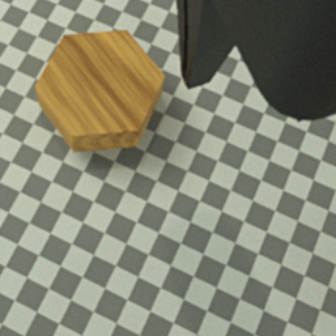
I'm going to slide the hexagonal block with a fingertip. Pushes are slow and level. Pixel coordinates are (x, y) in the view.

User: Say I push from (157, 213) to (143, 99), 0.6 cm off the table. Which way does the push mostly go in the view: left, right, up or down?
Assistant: up

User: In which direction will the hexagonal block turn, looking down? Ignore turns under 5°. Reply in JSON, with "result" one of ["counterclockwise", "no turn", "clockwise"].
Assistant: {"result": "counterclockwise"}
